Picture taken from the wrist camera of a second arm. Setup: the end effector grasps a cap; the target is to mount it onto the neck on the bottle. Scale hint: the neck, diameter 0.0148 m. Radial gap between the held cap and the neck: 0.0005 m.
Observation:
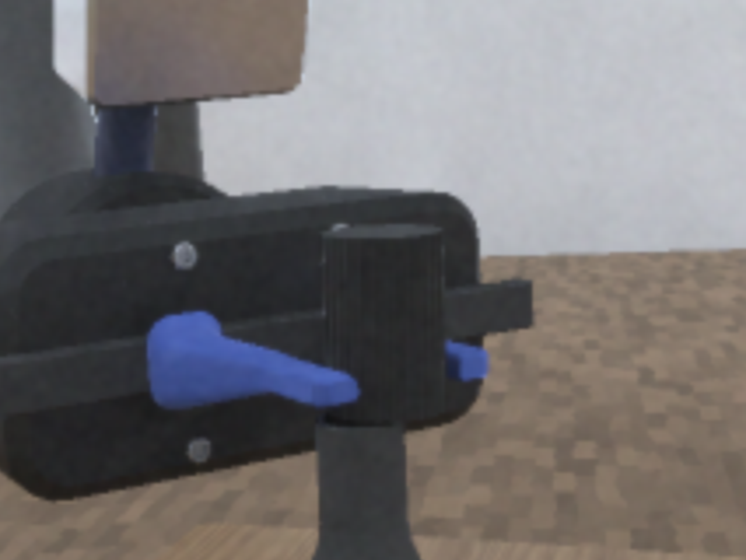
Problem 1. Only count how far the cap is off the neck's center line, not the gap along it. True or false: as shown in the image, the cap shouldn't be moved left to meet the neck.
False
